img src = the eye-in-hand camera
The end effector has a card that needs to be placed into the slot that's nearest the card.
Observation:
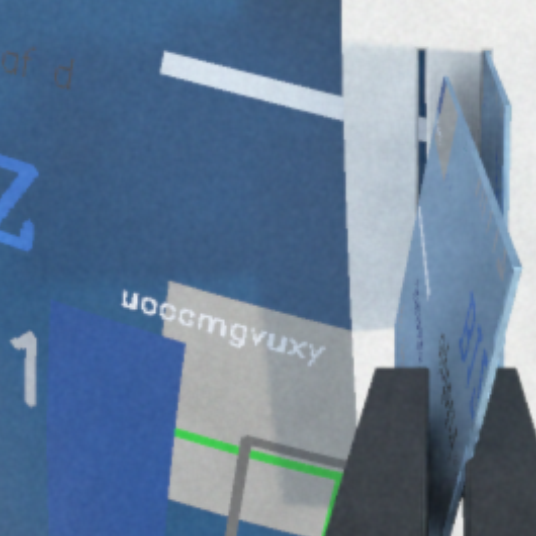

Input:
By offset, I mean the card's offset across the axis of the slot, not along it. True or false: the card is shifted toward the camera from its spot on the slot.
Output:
False

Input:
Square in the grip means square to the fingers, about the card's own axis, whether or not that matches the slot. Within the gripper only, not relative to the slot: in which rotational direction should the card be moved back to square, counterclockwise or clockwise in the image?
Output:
Counterclockwise

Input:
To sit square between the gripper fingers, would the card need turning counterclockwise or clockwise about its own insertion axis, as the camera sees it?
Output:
Counterclockwise

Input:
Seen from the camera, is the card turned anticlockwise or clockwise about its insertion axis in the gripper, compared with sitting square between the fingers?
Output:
Clockwise

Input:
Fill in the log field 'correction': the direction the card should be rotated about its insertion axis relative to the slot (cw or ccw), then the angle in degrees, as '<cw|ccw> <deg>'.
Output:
ccw 11

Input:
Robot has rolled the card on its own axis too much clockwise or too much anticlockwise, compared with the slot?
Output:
clockwise

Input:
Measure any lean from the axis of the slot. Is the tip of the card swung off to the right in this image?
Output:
No.

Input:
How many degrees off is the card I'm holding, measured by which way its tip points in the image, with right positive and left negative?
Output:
-4°

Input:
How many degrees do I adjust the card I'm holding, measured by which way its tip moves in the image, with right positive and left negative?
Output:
4°
